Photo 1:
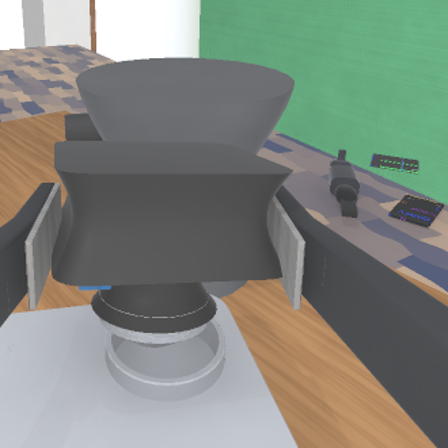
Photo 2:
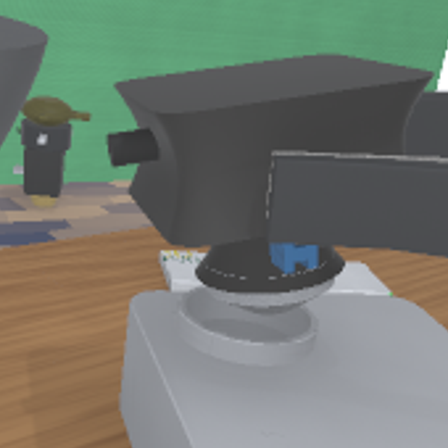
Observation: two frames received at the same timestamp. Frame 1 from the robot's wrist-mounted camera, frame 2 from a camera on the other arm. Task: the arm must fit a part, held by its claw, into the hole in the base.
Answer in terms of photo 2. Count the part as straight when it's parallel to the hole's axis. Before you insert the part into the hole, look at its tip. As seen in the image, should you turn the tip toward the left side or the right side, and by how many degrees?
The left side, 13 degrees
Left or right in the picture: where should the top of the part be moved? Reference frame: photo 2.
Right
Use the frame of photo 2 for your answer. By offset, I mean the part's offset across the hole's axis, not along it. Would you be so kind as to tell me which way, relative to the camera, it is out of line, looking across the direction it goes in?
Toward the camera
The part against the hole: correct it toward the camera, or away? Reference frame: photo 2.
away
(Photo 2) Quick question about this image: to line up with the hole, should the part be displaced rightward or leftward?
It should be displaced leftward.
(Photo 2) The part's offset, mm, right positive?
5.2 mm
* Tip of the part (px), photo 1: (152, 335)
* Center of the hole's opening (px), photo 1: (165, 336)
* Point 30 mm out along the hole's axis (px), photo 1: (166, 248)
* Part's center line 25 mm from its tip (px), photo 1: (155, 250)
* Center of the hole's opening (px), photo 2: (248, 311)
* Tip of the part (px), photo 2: (271, 303)
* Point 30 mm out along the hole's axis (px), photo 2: (269, 195)
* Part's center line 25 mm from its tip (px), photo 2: (265, 203)
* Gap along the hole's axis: 4.3 mm
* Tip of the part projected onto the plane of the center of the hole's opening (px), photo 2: (268, 319)
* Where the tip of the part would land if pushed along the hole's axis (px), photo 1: (152, 347)
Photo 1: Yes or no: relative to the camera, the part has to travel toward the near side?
No
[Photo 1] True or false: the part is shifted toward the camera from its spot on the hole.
True
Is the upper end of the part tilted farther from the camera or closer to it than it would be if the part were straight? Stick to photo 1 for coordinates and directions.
farther
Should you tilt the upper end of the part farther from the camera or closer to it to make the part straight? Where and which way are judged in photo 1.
closer
